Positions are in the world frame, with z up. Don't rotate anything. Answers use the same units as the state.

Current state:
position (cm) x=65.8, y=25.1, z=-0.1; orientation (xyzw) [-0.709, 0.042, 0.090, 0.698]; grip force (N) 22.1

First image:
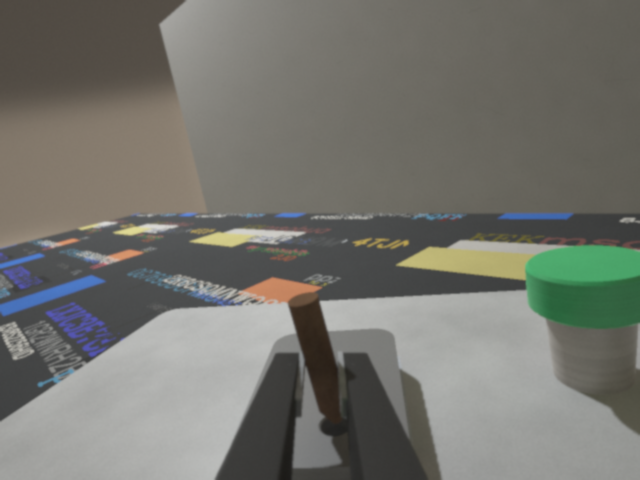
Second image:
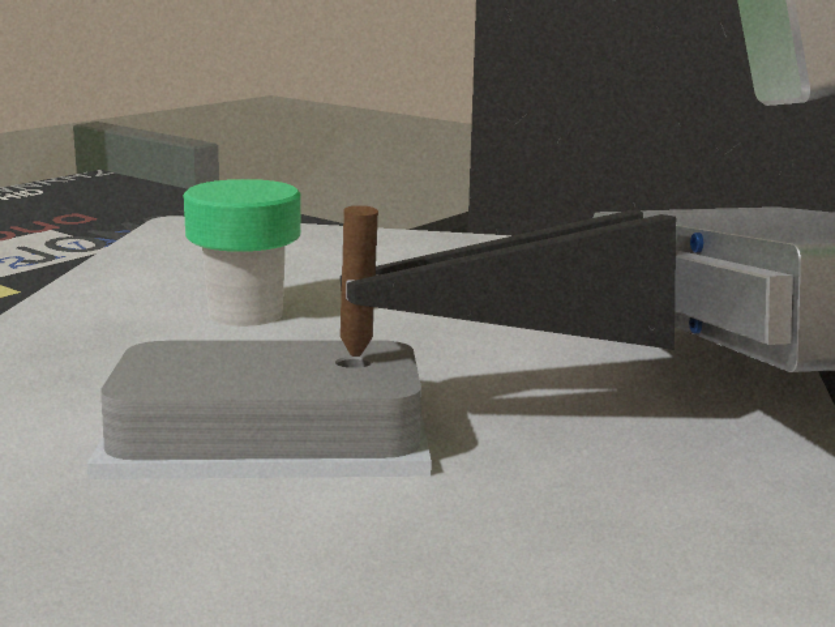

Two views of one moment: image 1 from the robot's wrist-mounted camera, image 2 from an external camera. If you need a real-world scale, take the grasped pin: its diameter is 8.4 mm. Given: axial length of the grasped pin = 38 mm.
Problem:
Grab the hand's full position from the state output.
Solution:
x=65.8, y=25.1, z=-0.1

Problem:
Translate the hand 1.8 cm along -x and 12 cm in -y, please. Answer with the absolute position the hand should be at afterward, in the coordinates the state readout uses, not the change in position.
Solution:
x=64.0, y=13.1, z=-0.1
